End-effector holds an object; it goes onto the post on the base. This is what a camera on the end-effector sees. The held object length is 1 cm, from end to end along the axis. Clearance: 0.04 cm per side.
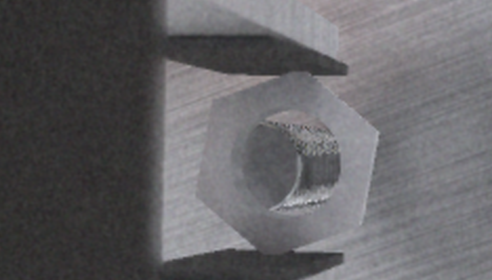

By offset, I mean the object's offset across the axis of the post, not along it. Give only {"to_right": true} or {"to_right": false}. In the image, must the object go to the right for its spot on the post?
{"to_right": false}
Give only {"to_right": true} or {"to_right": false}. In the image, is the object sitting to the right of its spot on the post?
{"to_right": true}
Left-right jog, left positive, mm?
5.7 mm
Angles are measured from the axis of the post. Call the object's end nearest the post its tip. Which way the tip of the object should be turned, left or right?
It should be turned to the right.
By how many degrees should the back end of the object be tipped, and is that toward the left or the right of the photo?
8°, toward the left.
